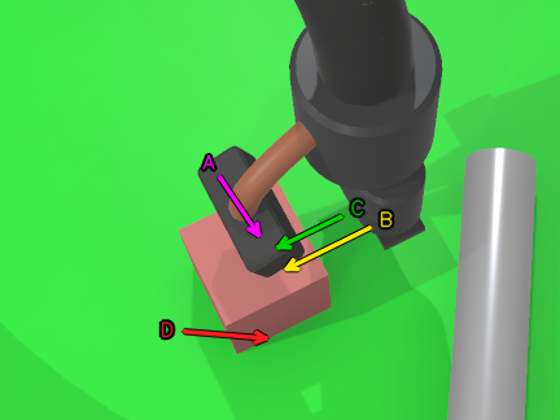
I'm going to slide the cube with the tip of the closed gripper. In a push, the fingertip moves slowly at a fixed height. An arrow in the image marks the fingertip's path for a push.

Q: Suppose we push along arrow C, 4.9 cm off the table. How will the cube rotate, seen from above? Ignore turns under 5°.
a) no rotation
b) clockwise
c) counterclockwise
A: a
